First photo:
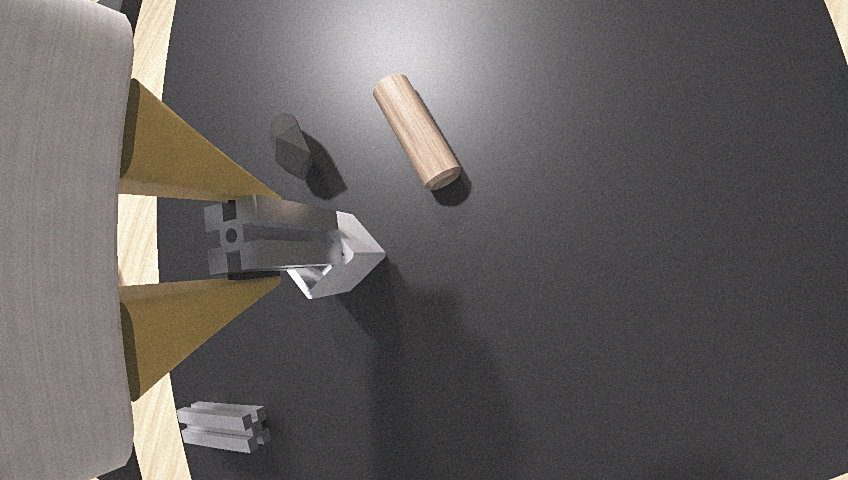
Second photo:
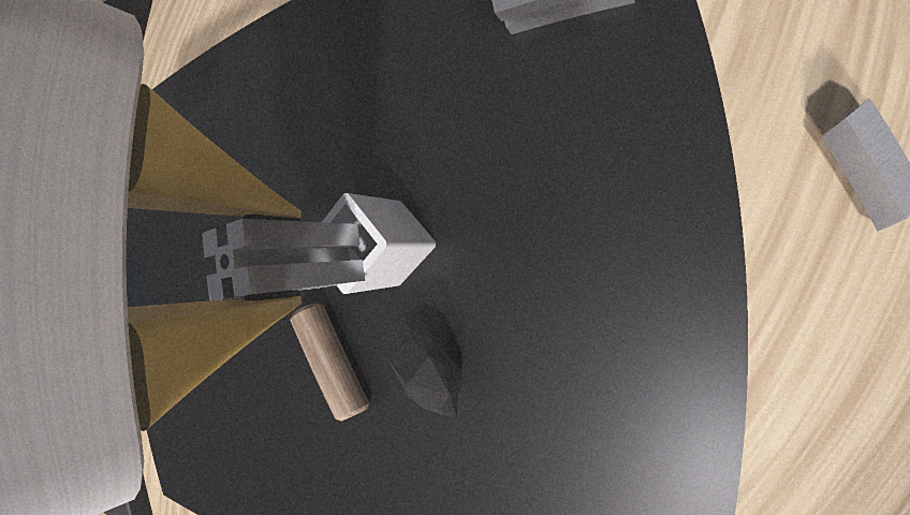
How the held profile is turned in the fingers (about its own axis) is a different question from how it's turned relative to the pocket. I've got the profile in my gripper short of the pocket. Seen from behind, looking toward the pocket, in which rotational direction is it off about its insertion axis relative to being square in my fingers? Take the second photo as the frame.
Counter-clockwise
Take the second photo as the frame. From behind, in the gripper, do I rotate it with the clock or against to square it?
with
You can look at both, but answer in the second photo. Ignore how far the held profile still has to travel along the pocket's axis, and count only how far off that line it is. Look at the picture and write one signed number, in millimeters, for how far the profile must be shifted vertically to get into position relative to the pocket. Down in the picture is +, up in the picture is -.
-5 mm
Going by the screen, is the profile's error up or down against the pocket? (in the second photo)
The error is down on the screen.
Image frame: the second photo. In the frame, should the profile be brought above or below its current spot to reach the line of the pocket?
Above
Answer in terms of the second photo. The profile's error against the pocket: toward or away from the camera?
Away
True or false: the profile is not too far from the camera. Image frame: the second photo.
False
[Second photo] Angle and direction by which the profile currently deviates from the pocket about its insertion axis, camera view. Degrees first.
34° clockwise
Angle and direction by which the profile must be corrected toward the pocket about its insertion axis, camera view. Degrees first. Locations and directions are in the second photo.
34° counterclockwise
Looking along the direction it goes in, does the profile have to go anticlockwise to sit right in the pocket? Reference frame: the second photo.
Yes
